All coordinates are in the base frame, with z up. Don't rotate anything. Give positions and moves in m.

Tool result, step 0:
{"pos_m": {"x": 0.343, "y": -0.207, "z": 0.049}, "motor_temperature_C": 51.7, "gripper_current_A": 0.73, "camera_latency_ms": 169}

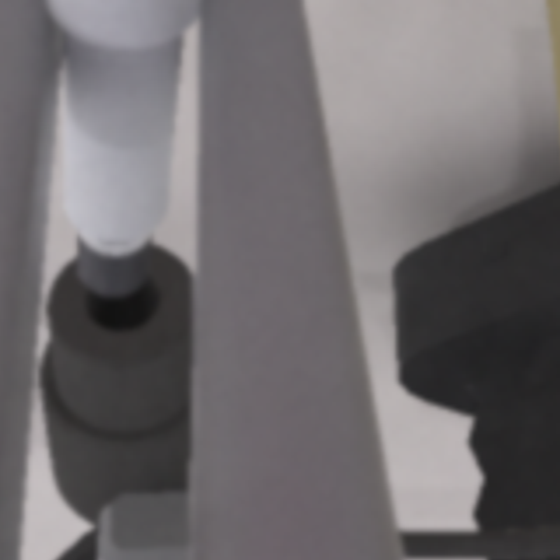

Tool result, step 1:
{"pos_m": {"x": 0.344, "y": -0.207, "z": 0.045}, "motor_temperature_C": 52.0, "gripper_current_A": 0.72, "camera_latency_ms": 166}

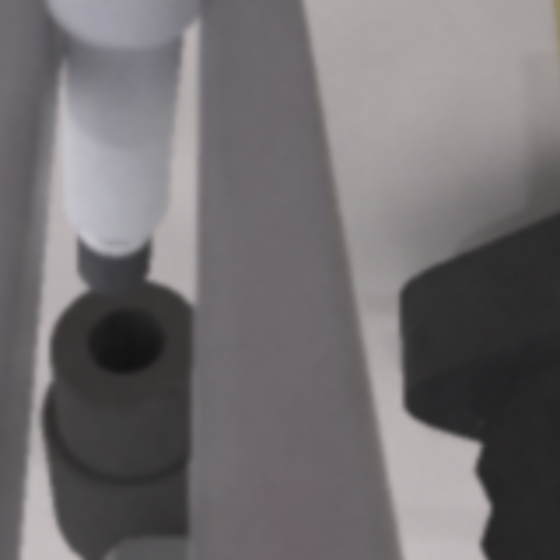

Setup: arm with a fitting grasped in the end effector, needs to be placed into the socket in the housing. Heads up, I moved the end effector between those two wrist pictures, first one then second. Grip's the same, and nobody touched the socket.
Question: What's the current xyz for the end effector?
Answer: {"x": 0.344, "y": -0.207, "z": 0.045}
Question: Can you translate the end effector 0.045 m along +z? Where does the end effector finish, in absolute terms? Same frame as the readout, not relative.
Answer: {"x": 0.344, "y": -0.207, "z": 0.090}
